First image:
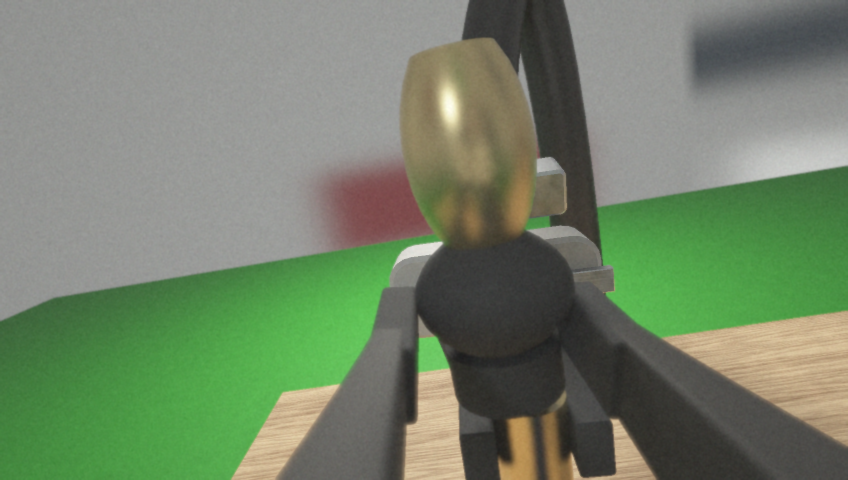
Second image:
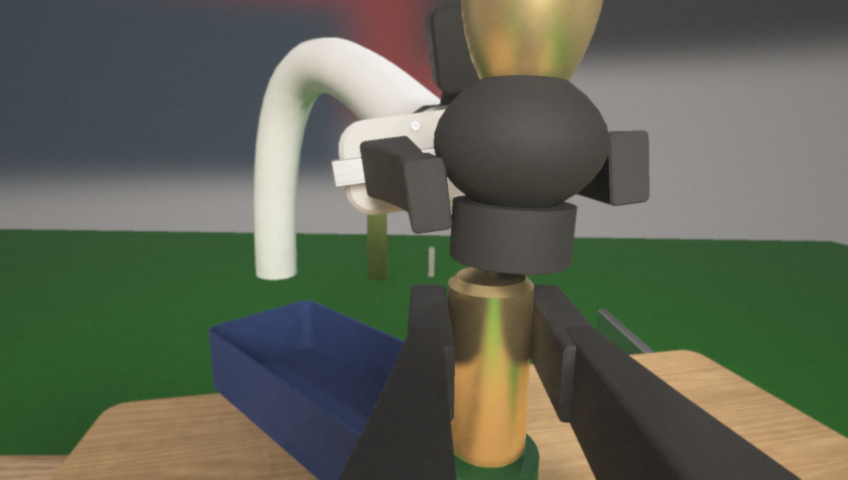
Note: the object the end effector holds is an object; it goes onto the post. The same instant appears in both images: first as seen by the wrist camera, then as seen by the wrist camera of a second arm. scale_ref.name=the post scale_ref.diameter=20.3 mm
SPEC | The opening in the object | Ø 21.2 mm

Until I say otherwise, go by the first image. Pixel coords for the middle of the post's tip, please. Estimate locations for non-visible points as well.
(526, 387)
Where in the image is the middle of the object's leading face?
(508, 385)
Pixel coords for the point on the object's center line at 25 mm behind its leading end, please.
(493, 297)
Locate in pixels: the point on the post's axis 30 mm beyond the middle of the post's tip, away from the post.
(514, 283)
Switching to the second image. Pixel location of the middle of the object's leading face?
(508, 258)
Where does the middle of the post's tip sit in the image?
(490, 275)
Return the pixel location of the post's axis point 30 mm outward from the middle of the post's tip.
(495, 146)
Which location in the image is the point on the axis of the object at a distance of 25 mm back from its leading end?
(517, 153)
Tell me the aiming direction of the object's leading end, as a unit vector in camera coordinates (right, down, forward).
[-0.04, 0.98, 0.21]
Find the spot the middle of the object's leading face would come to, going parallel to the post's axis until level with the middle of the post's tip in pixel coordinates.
(508, 271)
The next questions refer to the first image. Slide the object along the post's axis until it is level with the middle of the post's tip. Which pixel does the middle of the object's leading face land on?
(510, 396)
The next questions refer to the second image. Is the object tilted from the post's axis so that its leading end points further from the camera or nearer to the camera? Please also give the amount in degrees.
1 deg nearer
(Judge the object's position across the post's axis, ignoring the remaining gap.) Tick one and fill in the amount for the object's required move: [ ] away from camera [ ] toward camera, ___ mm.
Toward camera, 4.1 mm
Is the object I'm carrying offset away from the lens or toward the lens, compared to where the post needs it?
It's offset away from the lens.
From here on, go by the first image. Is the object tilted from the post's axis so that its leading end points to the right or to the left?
right
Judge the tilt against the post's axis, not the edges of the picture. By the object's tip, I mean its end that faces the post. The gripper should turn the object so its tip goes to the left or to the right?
So the tip goes to the left.
